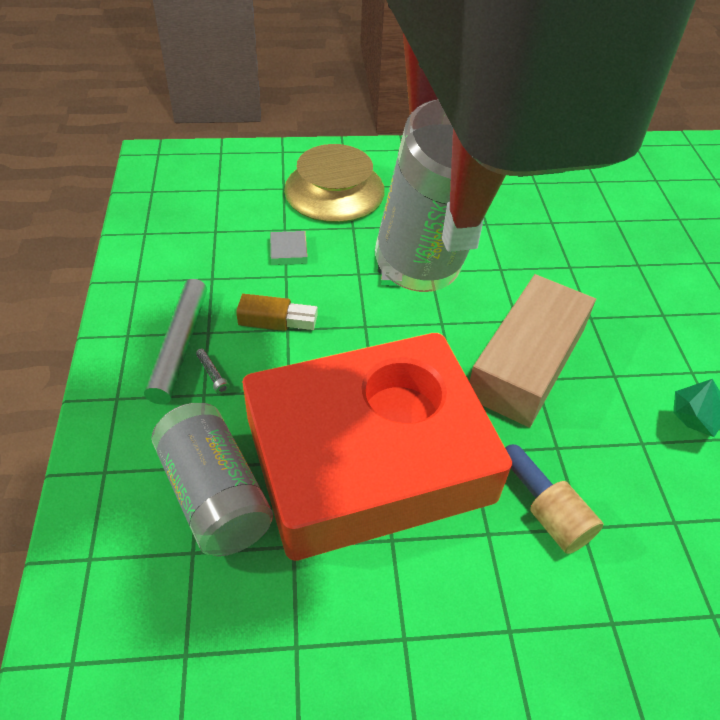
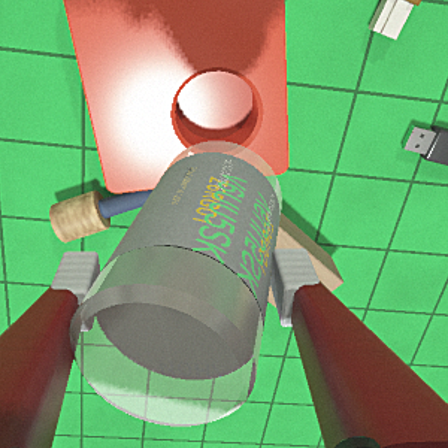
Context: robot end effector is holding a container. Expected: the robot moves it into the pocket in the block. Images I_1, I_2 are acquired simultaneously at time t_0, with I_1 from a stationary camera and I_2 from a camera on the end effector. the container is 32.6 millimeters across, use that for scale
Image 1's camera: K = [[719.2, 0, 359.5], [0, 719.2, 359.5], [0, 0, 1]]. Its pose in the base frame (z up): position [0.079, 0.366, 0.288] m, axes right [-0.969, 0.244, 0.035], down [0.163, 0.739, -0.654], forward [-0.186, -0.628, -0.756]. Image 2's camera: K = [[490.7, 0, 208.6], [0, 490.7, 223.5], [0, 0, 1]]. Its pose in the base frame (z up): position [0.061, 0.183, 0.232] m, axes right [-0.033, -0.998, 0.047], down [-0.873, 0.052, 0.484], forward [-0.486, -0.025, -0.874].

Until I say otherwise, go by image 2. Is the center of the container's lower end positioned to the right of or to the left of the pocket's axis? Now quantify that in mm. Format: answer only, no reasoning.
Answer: left, 3.2 mm

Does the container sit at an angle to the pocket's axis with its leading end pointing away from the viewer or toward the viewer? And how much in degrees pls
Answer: 0°

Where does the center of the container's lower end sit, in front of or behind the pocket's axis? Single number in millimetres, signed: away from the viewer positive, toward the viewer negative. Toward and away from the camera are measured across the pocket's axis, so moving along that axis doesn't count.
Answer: -3.4

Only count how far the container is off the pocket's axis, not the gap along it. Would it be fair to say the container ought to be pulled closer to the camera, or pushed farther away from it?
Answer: pushed

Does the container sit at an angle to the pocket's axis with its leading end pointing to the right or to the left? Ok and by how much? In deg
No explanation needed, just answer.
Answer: right, 14°

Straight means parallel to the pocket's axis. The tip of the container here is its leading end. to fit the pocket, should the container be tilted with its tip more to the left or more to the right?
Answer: left
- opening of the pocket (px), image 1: x=404, y=389
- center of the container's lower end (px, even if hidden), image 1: x=417, y=257
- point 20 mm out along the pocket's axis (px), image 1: x=407, y=360
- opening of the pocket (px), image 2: x=217, y=115
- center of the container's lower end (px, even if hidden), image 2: x=222, y=194
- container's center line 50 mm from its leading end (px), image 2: x=175, y=319
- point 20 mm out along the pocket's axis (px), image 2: x=220, y=130
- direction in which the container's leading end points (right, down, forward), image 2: [0.20, -0.51, 0.84]
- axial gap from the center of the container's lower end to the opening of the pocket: 83.3 mm
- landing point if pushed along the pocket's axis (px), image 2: x=208, y=108
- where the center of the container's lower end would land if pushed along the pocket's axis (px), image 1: x=400, y=396
